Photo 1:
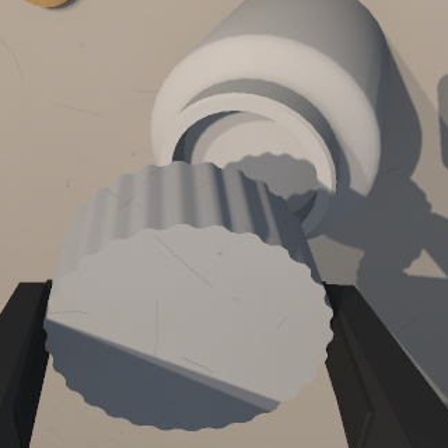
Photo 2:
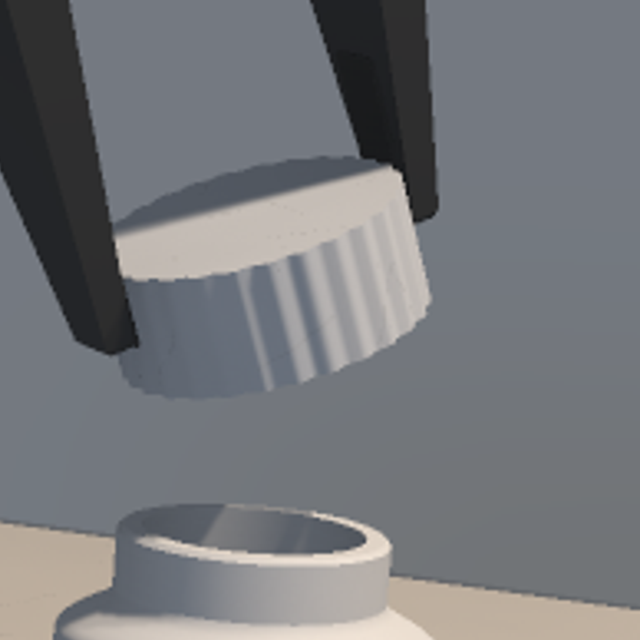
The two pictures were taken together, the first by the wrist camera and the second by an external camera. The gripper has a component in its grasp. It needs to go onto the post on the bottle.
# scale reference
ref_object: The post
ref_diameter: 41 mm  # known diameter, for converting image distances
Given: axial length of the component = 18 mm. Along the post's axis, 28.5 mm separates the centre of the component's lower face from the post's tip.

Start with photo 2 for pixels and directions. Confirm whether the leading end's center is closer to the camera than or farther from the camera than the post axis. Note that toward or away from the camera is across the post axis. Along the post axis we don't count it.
farther
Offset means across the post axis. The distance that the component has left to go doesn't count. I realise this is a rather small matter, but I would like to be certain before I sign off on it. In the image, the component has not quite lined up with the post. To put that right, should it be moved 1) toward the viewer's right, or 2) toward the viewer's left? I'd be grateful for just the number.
2
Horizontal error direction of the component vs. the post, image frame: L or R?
R
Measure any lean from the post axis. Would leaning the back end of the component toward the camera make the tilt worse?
Yes
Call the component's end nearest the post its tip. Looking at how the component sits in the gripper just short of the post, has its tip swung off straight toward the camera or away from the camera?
Its tip has swung 11° away from the camera.
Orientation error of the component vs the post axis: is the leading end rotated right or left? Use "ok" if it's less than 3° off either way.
right
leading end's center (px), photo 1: (183,268)
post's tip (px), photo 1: (241,179)
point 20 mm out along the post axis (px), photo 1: (216,228)
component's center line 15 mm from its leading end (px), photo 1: (186,325)
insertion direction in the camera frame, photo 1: [0.37, -0.49, 0.79]
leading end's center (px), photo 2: (276,333)
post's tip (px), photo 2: (254,530)
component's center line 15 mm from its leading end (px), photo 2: (251,239)
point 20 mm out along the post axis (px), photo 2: (264,397)
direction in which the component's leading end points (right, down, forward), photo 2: [0.24, 0.88, 0.42]
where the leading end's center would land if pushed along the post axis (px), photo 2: (261,523)
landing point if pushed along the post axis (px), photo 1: (223,193)
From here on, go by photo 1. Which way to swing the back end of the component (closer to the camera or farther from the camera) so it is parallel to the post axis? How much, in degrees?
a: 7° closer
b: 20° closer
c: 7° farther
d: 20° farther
c
